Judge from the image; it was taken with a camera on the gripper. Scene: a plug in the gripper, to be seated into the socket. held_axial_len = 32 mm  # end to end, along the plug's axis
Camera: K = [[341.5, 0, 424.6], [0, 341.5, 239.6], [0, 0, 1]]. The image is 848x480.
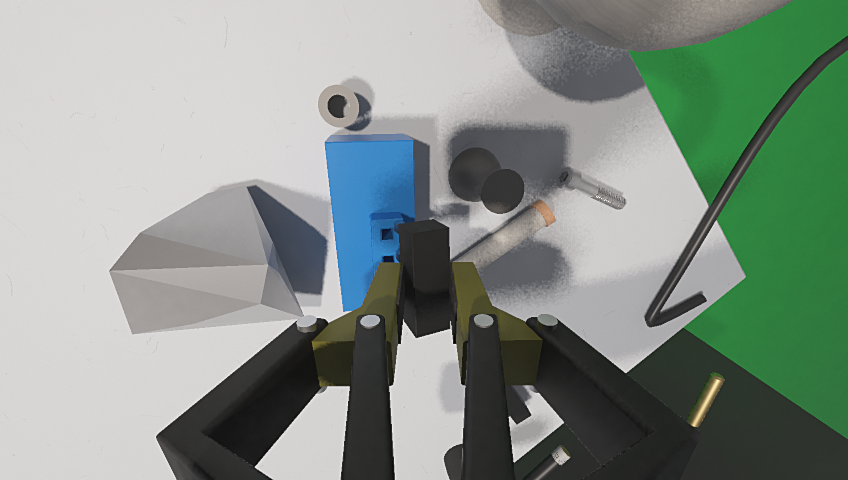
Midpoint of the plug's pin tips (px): (399, 253)
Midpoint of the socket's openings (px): (389, 261)
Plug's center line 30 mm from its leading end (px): (429, 282)
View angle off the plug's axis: 27.0°
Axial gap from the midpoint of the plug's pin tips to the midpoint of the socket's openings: 3 mm
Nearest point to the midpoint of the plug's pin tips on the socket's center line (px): (389, 264)

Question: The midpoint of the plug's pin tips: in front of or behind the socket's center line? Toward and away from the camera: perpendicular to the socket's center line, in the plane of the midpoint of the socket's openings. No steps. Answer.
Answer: In front

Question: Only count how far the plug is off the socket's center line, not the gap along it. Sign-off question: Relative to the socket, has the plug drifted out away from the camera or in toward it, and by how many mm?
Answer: In toward the camera, 4 mm

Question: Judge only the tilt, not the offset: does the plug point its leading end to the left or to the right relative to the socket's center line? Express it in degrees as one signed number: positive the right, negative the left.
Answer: -13.3

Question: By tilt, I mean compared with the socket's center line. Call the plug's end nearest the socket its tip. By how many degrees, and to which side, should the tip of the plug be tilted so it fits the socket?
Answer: 13.3° to the right

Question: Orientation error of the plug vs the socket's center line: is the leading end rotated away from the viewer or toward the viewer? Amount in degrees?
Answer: Away, 1.2°

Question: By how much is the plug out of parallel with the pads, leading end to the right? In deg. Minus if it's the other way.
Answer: -23.4

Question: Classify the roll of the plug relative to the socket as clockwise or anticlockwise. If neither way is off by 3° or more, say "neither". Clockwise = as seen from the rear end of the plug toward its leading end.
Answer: neither
